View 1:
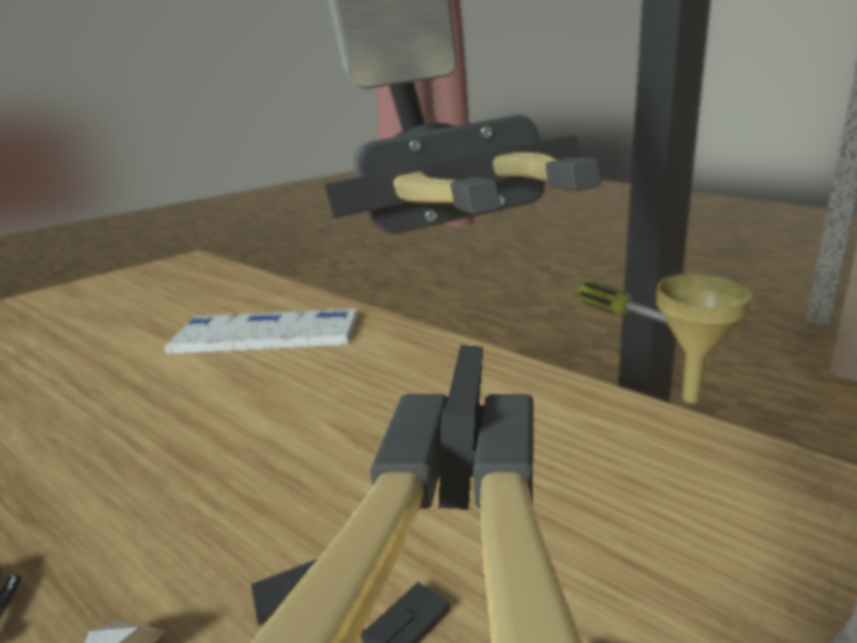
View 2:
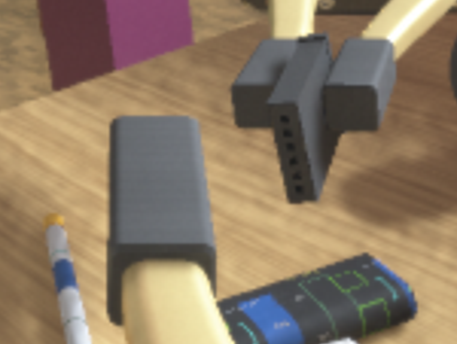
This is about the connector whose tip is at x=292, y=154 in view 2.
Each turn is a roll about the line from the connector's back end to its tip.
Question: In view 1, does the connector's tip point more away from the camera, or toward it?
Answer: away
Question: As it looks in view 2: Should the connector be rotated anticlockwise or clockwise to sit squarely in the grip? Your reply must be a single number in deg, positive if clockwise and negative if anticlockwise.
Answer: 5
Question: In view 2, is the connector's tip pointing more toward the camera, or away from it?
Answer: toward
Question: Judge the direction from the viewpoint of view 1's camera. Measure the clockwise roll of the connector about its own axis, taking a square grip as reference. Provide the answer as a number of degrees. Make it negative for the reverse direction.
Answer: 5
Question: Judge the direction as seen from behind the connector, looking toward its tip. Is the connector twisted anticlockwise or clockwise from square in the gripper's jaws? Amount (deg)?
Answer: 5° clockwise
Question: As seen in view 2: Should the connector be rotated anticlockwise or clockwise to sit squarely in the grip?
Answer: clockwise
